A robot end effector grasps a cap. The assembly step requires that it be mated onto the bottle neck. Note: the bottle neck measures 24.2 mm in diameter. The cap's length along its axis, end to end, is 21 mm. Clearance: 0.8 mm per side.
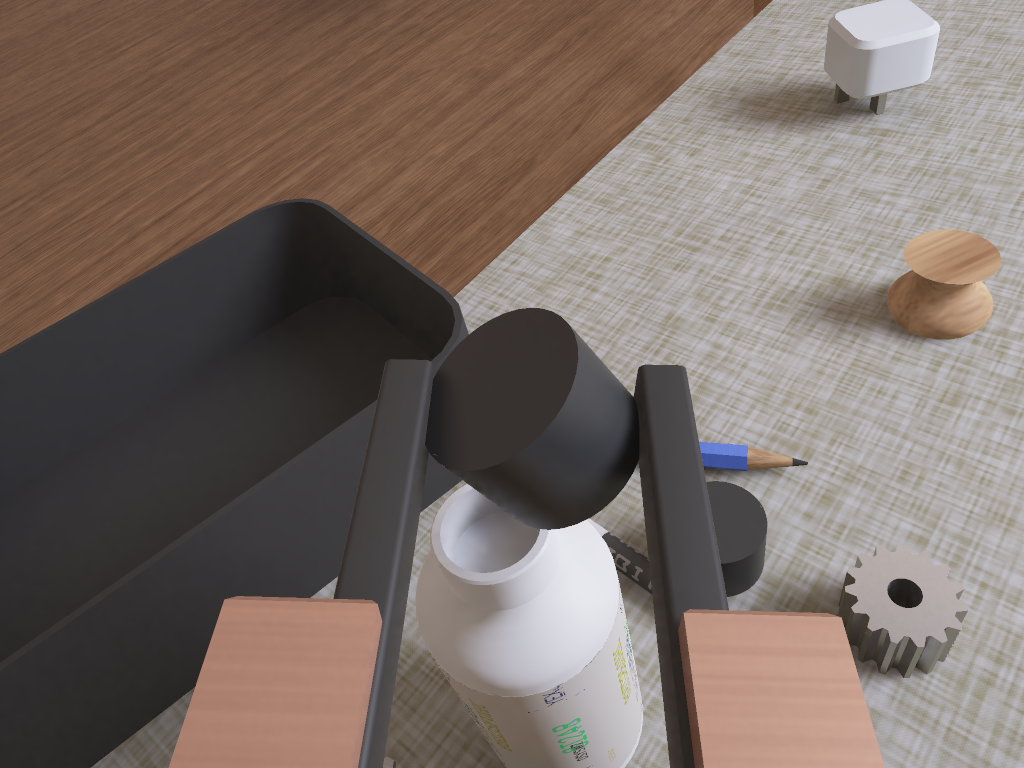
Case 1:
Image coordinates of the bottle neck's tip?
x=490, y=526
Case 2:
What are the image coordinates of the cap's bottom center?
x=567, y=450
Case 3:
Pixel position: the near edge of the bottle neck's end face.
x=503, y=577
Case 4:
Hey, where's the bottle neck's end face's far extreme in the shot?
x=477, y=479
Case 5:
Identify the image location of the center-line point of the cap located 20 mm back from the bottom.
x=499, y=389
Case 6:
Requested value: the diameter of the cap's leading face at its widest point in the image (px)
170 px
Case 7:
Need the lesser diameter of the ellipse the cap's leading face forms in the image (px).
124 px
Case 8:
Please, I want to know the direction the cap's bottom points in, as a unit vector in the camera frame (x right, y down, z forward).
[0.55, 0.52, 0.65]
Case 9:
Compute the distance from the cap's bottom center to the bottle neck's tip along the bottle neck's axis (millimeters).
21.7 mm
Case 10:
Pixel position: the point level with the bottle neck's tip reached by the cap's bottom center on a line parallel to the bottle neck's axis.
x=584, y=520
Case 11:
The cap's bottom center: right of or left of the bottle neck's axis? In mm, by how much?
right, 17.2 mm
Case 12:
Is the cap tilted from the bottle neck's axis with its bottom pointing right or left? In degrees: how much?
right, 23°
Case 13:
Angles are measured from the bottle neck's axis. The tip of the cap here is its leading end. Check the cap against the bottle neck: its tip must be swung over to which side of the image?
Left
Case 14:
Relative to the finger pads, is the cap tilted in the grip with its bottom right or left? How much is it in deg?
right, 33°
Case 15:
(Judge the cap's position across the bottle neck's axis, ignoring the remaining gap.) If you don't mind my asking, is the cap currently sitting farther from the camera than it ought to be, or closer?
closer
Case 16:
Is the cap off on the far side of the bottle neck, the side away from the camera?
No
